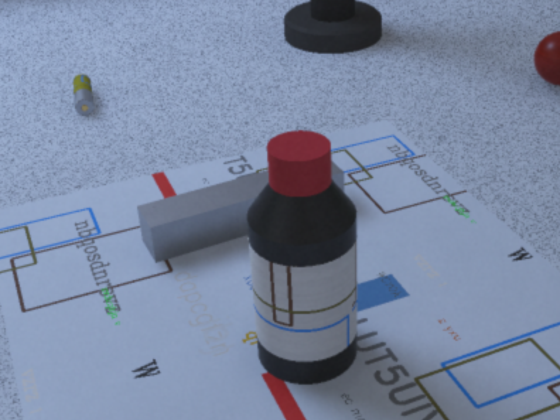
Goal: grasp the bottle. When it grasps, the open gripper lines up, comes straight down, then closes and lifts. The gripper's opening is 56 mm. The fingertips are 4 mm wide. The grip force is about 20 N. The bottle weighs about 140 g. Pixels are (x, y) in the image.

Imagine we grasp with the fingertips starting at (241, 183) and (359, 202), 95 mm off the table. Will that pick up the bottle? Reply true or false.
true
